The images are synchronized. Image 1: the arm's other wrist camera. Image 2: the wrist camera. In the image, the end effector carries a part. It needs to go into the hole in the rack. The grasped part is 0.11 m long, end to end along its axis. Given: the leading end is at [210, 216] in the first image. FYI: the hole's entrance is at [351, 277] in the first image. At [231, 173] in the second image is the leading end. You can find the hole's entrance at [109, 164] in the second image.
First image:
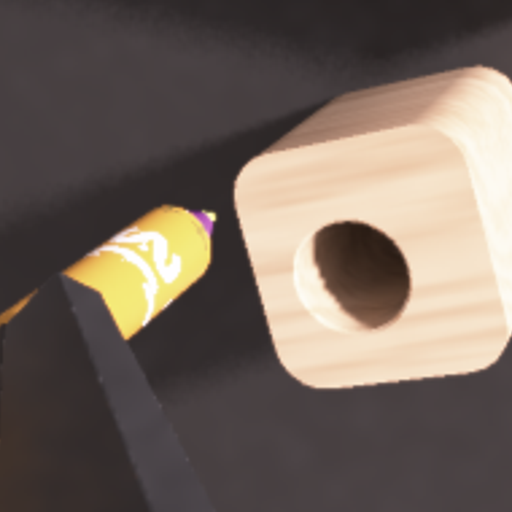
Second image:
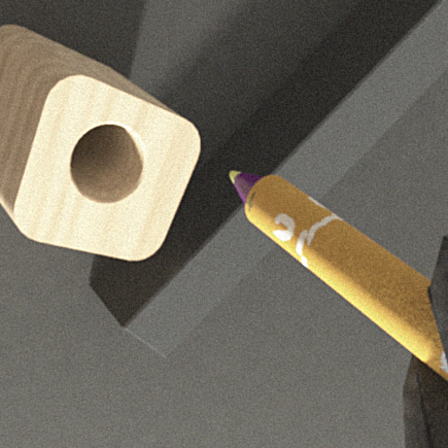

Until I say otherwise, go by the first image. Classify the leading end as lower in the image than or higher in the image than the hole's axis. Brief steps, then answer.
Leading end at [210, 216], hole at [351, 277]
Gap along the axis ≈ 16.1 mm
Pushed straight in, it lands at [256, 180]
Its miss has a component of 85.0 px toward the top of the picture
Scale that way ≈ 7.27 px/mm
Offset = 85.0 / 7.27 = 11.7 mm
So: Higher
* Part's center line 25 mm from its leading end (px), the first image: [124, 283]
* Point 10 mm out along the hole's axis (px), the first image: [328, 304]
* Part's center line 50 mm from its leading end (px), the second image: [421, 316]
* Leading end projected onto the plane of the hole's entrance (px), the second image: [190, 143]
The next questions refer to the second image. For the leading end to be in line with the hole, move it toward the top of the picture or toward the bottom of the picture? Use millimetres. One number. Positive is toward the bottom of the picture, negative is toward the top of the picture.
13.2
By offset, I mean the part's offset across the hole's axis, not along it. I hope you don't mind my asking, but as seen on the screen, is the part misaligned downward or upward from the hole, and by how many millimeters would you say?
Upward, 13.2 mm
